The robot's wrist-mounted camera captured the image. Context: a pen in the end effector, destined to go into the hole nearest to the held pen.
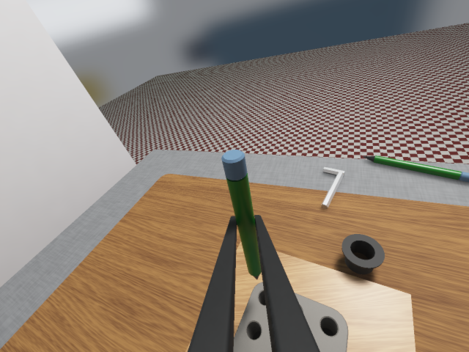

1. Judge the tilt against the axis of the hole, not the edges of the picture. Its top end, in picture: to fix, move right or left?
left

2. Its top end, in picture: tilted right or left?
right

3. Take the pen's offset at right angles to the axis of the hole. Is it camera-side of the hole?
No.

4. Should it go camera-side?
Yes.
